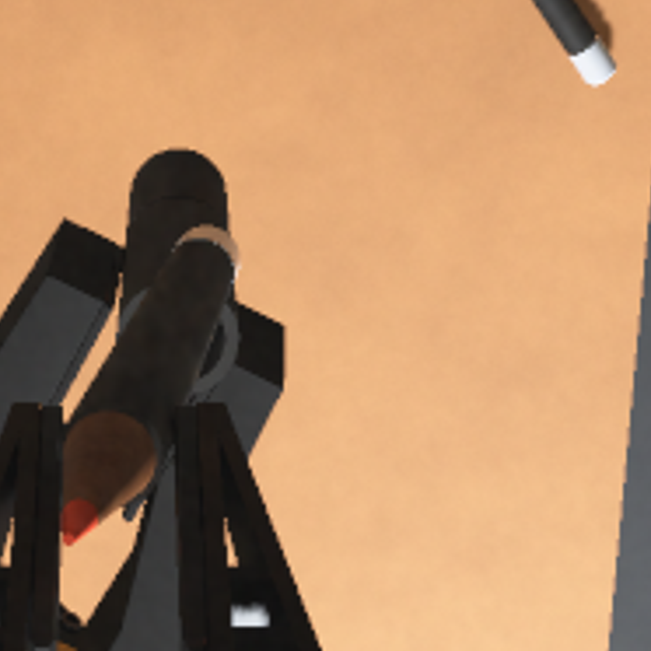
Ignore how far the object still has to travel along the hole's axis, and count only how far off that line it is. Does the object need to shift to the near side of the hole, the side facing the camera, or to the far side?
far
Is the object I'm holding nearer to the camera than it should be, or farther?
It's nearer than it should be.
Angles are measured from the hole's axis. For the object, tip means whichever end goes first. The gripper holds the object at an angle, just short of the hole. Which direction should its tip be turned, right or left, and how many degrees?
Left, 5 degrees
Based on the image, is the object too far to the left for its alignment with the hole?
No
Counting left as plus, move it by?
4 mm
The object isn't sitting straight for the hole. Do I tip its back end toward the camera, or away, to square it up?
Away
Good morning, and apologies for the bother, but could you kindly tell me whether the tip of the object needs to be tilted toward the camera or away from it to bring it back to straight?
Toward
